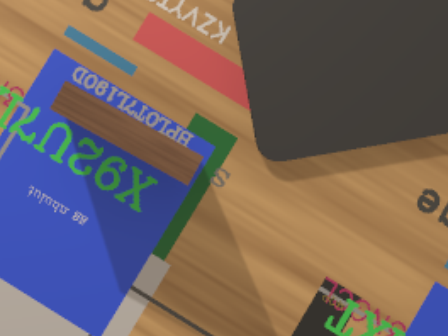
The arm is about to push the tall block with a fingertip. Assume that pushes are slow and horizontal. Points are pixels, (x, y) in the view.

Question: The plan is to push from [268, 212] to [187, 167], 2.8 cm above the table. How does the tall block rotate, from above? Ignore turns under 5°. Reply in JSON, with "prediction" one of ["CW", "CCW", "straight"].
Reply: {"prediction": "straight"}

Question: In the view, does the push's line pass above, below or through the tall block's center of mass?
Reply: Through it

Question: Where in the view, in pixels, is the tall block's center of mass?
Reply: [129, 135]
